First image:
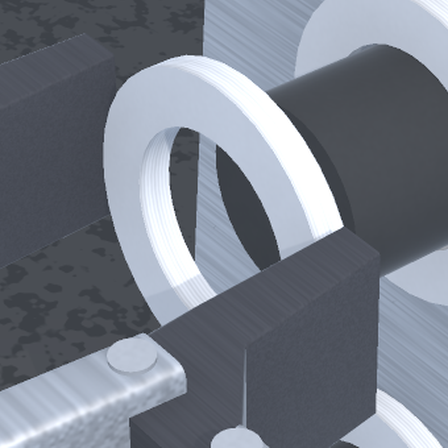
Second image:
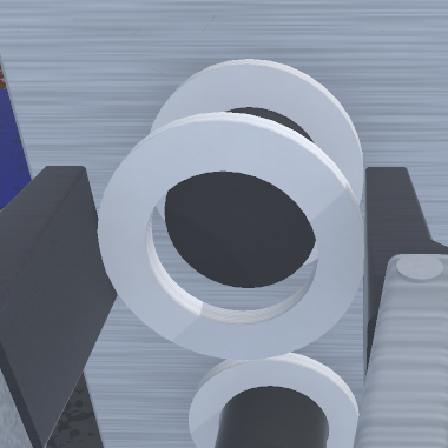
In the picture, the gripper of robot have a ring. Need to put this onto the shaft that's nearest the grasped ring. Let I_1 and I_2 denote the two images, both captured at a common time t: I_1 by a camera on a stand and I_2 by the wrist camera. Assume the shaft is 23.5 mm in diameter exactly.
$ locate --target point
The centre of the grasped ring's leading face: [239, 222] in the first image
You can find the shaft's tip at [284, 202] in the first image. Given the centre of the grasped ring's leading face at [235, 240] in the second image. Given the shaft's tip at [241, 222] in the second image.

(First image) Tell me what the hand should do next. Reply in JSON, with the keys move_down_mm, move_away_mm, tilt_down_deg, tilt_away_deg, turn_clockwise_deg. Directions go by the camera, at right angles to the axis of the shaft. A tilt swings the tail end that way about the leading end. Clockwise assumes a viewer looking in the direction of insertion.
{"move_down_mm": 0.0, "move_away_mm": 0.0, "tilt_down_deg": 0, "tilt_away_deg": 0, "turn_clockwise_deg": 0}
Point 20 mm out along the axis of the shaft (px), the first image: [134, 269]
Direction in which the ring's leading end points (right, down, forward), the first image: [0.78, -0.33, 0.53]
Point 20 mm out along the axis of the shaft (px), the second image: [221, 289]
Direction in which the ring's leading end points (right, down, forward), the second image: [0.03, -0.59, 0.81]
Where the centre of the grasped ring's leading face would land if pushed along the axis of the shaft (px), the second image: [241, 222]
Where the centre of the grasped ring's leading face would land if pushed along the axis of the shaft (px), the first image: [283, 202]
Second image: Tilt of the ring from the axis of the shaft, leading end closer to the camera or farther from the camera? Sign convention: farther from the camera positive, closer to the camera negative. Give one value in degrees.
0
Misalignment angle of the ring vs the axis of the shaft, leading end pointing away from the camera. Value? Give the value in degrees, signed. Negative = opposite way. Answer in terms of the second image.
0
